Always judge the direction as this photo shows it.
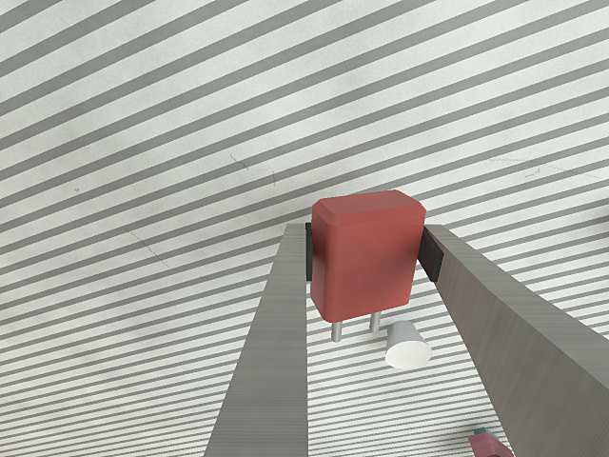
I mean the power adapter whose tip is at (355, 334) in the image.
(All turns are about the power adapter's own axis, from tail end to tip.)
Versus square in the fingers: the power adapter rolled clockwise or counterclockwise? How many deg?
Counterclockwise, 19°
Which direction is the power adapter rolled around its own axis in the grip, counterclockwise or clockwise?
Counterclockwise
